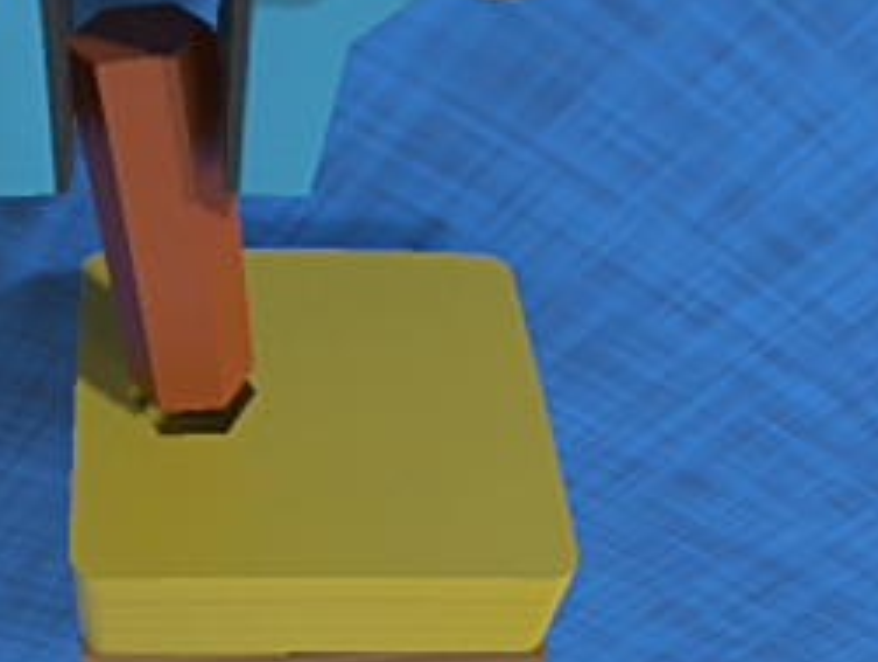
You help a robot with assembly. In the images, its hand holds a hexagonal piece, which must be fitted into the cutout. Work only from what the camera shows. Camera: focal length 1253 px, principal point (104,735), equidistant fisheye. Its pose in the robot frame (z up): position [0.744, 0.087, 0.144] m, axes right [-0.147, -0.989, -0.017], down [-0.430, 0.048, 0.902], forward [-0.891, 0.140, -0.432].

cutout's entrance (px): (192,391)
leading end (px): (191,374)
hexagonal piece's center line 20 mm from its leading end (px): (172,247)
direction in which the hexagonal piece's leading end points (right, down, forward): [0.16, 0.52, 0.84]
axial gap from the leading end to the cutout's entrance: 3 mm
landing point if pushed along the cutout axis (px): (192,392)
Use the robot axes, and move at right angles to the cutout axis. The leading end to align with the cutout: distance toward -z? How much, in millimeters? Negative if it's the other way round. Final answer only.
0
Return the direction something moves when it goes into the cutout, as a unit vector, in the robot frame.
[-1.00, 0.09, 0.00]
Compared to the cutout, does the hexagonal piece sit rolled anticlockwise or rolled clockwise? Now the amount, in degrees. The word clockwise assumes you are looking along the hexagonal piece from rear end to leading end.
0°
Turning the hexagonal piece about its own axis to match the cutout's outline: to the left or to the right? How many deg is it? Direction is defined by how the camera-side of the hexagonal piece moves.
0°
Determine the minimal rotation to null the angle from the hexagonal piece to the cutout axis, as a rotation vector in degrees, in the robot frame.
[-1, -6, -6]
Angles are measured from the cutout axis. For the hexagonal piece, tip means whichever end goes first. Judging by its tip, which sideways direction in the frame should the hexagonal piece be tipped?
Left
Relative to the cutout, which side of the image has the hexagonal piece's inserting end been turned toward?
Right
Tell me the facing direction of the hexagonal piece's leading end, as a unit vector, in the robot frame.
[-0.99, -0.02, 0.10]
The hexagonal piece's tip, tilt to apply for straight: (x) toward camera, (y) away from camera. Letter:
y
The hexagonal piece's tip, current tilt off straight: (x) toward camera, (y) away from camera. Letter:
x
